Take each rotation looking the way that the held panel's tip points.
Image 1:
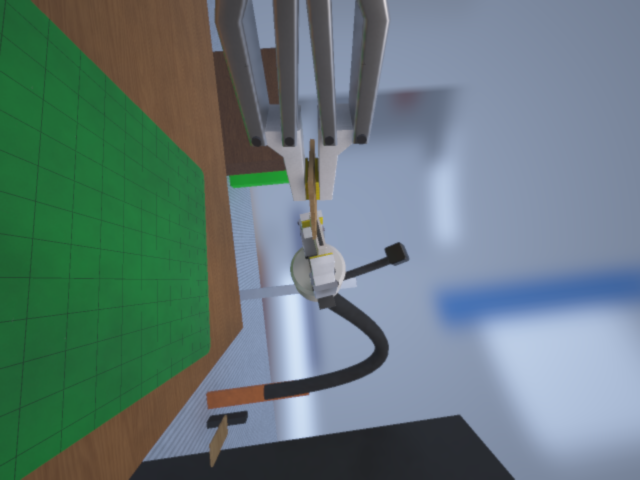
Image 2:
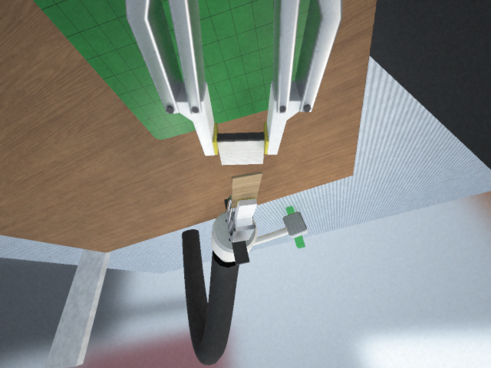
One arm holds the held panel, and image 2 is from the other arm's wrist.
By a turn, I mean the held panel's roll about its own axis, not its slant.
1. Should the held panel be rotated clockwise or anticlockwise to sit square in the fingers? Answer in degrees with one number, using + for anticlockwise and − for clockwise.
+3
